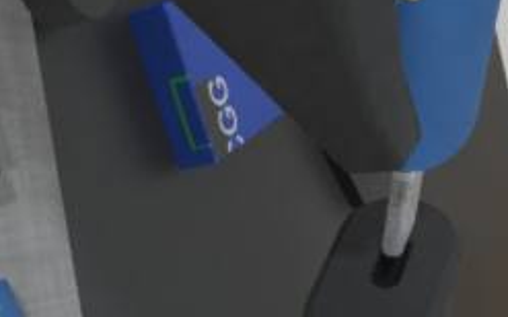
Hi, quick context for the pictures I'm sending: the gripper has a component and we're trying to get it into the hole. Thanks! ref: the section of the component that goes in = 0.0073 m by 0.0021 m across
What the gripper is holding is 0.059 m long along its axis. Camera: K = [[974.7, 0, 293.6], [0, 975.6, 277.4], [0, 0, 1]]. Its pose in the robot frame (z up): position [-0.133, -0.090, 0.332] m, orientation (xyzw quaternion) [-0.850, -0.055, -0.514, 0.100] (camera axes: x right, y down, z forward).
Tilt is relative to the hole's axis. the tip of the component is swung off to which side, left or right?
left

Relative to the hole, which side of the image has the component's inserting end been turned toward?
Left

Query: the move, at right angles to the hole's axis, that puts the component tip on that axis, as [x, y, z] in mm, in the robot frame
[-1.2, -1.6, -0.2]

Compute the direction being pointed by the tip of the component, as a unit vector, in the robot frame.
[0.73, -0.53, -0.43]

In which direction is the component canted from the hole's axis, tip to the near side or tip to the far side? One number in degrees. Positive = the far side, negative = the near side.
-1

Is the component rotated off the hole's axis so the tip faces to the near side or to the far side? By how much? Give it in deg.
1° to the near side

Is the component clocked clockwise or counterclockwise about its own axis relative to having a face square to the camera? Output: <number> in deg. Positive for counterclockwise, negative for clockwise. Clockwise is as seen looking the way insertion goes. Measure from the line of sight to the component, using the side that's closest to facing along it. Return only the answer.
-9

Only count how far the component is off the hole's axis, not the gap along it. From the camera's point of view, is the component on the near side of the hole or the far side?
The far side.

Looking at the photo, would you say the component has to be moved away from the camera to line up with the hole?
No

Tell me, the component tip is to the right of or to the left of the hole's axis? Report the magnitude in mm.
0 mm
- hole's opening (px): [391, 259]
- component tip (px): [398, 235]
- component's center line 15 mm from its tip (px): [416, 117]
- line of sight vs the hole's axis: 46°
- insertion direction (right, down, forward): [0.00, 0.70, 0.72]
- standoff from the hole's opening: 2 mm
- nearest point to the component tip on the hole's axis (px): [392, 247]
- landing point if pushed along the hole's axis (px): [397, 246]
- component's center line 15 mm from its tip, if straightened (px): [410, 118]
